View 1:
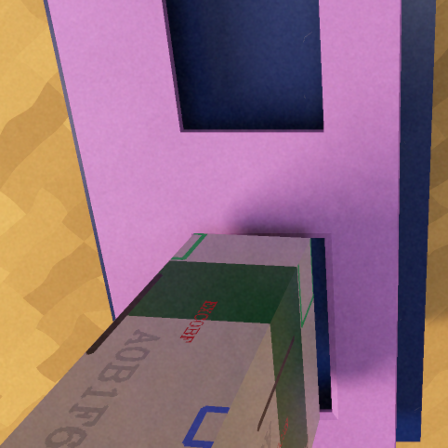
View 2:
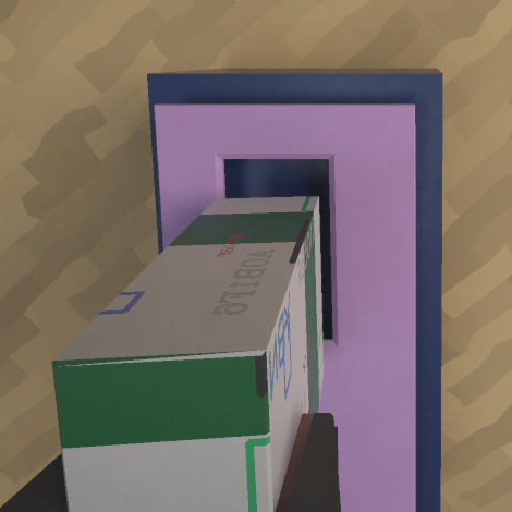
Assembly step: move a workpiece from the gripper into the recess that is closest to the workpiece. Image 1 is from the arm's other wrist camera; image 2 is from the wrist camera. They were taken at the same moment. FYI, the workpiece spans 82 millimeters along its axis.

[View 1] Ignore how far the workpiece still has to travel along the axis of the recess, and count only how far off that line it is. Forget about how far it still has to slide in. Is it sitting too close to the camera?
Yes
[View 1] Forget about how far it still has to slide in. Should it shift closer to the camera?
No
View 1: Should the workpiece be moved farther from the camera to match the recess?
Yes
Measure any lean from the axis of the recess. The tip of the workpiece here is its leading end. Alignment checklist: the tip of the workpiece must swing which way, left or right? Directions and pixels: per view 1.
left
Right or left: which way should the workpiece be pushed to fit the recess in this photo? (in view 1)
It should be pushed to the right.
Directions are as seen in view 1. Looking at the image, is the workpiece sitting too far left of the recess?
Yes
